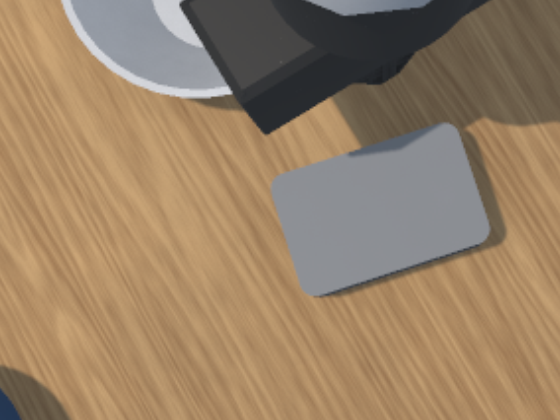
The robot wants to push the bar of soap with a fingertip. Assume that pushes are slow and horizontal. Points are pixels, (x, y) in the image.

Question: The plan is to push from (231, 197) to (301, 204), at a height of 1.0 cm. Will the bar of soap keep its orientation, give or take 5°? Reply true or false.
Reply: true
